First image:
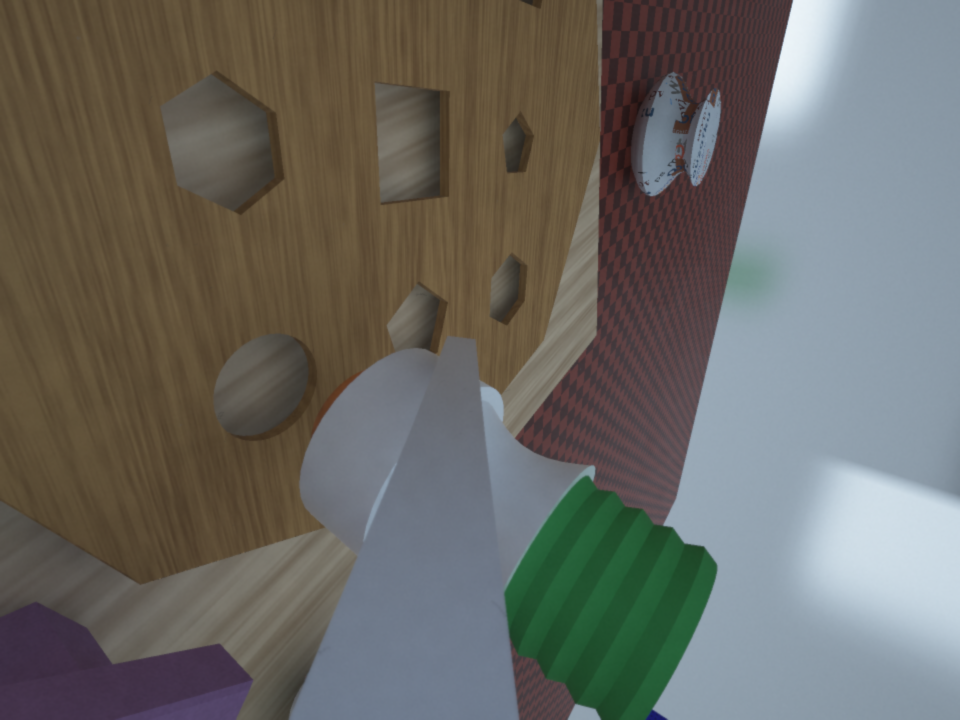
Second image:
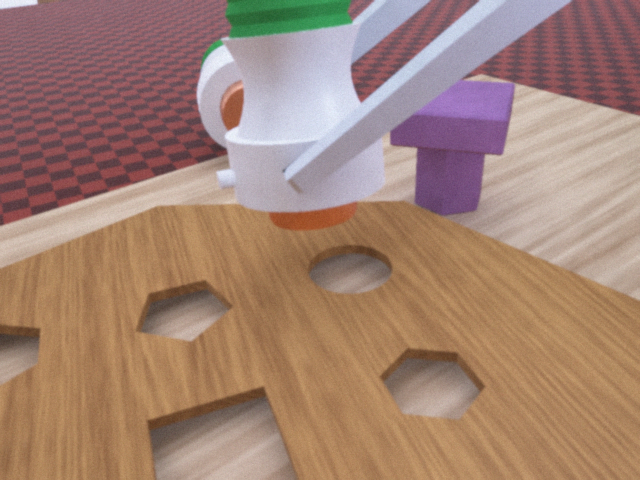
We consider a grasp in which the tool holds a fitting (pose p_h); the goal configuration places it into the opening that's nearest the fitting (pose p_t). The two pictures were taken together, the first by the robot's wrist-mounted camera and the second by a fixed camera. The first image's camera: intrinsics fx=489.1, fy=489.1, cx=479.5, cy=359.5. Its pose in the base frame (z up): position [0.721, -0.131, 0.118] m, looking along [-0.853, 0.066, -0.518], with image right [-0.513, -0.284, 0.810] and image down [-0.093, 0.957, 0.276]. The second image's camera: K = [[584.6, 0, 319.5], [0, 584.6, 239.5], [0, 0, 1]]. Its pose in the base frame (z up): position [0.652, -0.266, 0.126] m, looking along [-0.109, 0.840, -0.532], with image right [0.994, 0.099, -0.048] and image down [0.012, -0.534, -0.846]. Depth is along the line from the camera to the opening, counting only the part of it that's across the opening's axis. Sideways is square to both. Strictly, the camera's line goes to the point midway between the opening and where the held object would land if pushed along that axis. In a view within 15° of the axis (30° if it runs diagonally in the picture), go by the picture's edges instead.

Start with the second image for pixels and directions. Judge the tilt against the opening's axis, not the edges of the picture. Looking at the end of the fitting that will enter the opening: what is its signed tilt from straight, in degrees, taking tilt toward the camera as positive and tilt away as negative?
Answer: 10°

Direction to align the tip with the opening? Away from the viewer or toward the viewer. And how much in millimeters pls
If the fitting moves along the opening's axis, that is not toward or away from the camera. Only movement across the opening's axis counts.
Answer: 1.6 mm toward

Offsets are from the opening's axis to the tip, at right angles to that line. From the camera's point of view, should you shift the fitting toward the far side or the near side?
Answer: The near side
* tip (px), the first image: (355,415)
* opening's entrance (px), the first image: (269,387)
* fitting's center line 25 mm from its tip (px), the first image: (427,467)
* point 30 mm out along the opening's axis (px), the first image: (347,428)
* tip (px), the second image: (313,215)
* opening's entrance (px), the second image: (349,267)
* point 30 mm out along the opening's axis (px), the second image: (347,190)
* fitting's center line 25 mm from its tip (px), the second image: (304,140)
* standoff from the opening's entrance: 20.6 mm
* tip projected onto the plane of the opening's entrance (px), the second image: (316,266)
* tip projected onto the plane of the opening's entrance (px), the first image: (305,391)

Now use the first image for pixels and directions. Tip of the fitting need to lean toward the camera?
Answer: No

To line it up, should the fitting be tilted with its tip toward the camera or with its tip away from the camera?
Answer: Tilt it 8° with its tip away from the camera.
